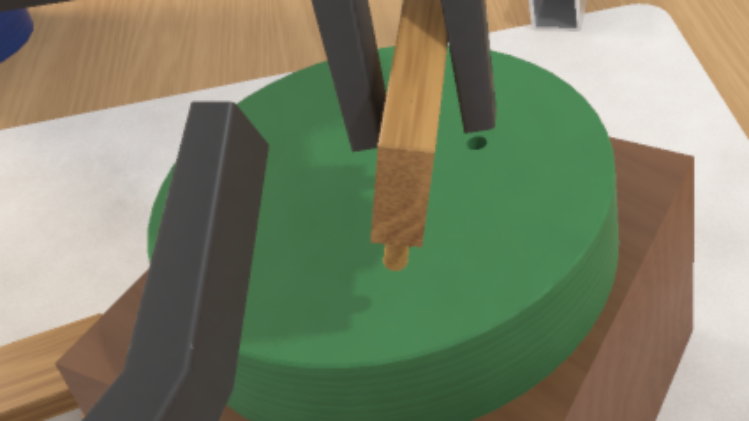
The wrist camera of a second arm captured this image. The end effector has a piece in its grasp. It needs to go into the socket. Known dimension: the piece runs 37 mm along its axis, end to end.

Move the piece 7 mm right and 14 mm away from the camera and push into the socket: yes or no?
No. Swing the piece's back end 11° left and 11° away from the camera, pivoting on its bottom. Twist it 24° clockwise, as seen from its back end. Then make that move, and slide it straight in.
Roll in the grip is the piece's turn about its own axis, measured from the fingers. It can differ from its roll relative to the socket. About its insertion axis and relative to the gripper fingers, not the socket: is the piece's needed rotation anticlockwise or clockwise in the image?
anticlockwise
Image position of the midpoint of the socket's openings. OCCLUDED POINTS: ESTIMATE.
[440, 189]
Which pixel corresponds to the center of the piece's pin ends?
[405, 192]
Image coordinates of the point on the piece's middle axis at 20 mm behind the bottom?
[413, 120]
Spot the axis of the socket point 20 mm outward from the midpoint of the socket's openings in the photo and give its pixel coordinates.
[426, 113]
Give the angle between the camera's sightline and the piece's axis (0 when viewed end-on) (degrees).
38
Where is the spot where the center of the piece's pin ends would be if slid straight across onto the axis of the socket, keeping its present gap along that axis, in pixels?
[431, 139]
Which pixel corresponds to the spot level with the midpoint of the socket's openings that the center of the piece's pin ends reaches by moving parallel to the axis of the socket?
[416, 243]
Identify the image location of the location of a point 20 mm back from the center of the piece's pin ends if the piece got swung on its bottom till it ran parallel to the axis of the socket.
[387, 108]
